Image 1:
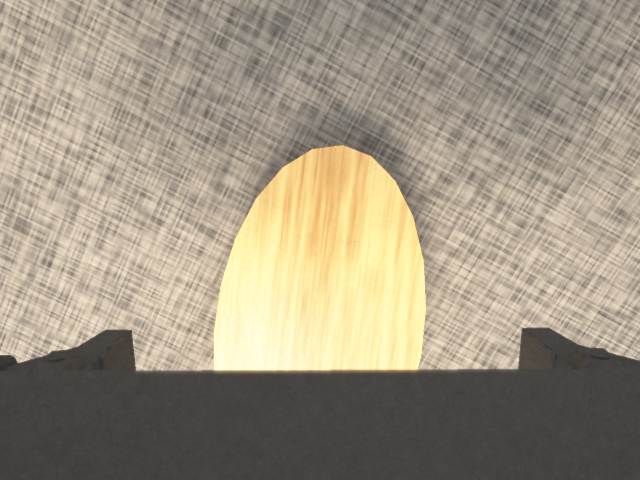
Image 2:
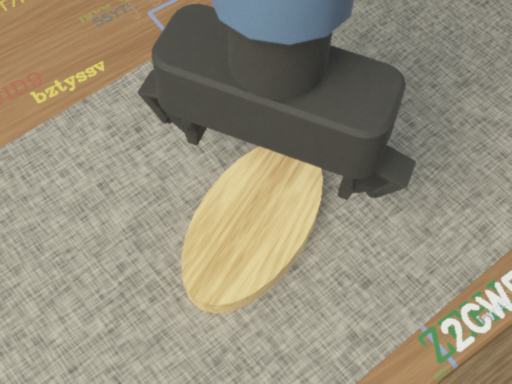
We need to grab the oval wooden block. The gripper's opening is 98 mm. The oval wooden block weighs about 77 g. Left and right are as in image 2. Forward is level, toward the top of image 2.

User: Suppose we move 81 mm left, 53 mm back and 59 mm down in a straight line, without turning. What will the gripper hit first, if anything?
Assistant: The oval wooden block
